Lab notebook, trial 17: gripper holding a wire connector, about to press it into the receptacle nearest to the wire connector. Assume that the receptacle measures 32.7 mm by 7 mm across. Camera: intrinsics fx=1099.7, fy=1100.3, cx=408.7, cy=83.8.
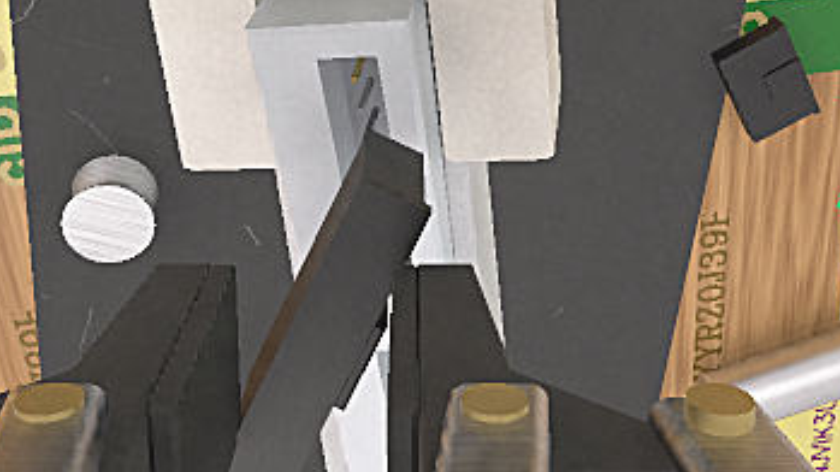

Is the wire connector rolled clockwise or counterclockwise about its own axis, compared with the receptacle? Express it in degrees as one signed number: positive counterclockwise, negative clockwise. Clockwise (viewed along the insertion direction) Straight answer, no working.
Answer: -32

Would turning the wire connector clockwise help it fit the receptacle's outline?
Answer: No.

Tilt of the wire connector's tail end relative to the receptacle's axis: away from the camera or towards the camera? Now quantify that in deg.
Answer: Towards, 20°

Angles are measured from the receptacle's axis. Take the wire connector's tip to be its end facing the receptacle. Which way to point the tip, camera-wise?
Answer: Toward the camera.

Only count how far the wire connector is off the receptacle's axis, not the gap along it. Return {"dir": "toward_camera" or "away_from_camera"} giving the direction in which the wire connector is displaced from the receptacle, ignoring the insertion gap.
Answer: {"dir": "away_from_camera"}

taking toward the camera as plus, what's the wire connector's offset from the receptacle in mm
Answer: -5 mm

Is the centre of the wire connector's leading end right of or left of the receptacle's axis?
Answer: Left

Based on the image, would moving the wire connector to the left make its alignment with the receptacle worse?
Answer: Yes

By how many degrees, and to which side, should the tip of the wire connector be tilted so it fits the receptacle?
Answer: 3° to the right

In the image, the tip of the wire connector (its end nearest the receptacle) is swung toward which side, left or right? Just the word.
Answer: left

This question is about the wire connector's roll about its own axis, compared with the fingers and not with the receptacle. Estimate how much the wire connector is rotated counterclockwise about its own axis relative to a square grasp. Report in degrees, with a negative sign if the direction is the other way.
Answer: -26
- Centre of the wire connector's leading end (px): [334, 263]
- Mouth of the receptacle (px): [368, 177]
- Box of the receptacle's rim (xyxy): [316, 56, 415, 283]
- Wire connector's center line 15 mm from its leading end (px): [325, 319]
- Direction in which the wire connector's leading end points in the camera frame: [0.00, -0.22, 0.98]
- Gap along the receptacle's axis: 10 mm
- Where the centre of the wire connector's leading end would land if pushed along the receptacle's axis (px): [352, 209]
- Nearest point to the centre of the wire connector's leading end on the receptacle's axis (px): [352, 230]
